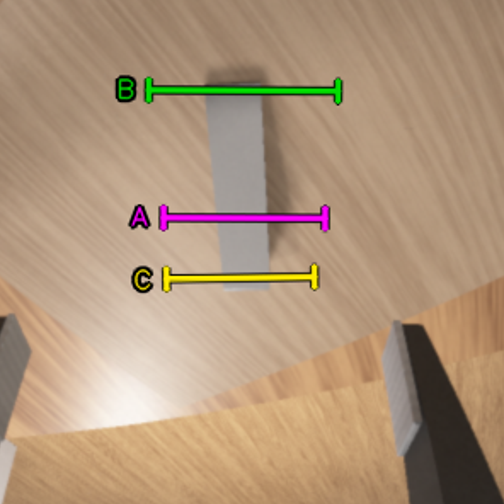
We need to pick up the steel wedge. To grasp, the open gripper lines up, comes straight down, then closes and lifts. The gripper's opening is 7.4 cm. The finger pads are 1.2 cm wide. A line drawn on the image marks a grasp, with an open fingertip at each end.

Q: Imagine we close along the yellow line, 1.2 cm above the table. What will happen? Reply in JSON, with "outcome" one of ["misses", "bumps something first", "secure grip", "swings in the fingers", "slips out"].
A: {"outcome": "secure grip"}
